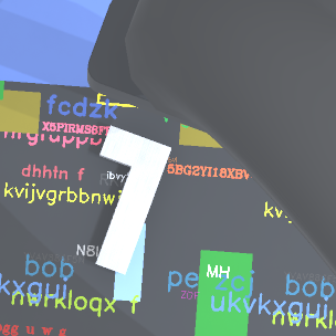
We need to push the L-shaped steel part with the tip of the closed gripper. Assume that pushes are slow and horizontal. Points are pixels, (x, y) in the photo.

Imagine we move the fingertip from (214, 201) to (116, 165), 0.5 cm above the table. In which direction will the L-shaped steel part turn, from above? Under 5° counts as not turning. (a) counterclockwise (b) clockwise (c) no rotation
a
